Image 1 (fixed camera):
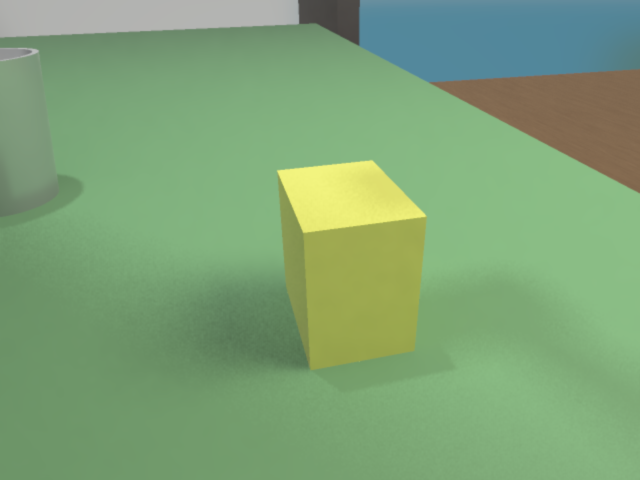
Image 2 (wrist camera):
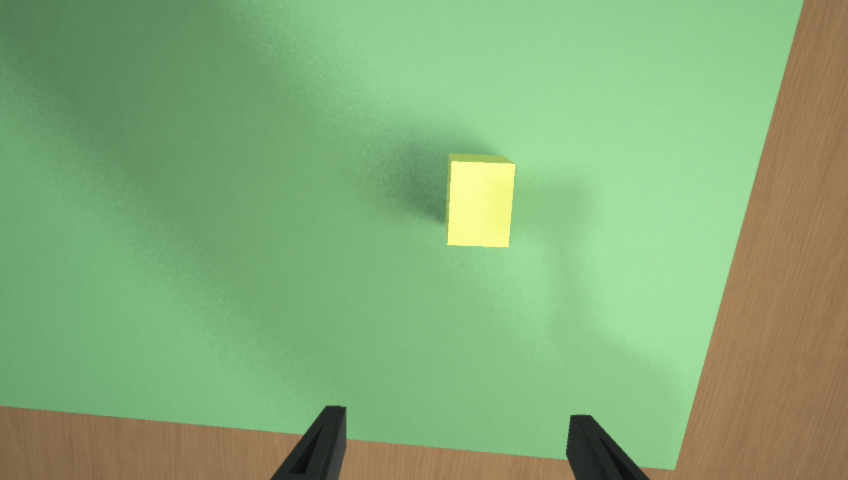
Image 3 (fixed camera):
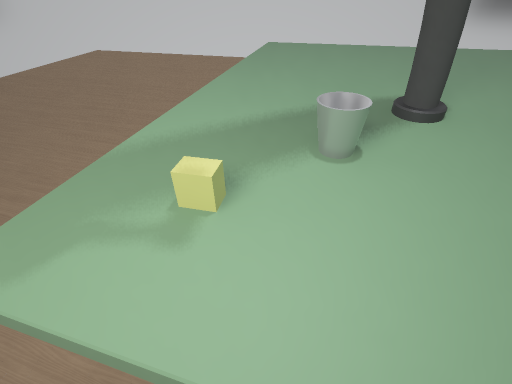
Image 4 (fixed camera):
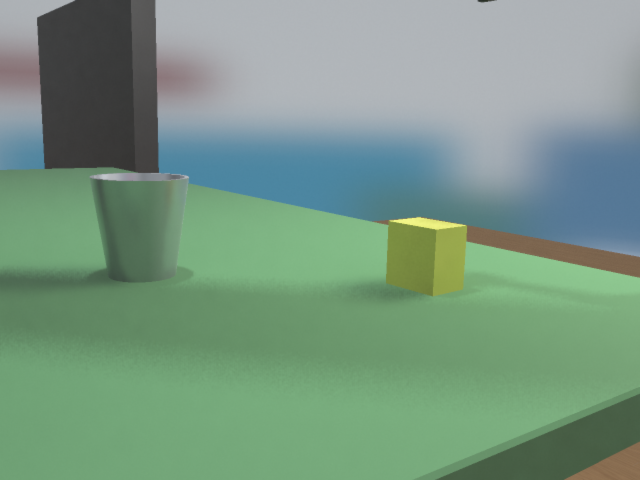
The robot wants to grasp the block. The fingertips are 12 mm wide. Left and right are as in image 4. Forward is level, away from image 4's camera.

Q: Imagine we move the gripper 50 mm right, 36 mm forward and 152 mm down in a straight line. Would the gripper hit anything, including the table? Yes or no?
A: No
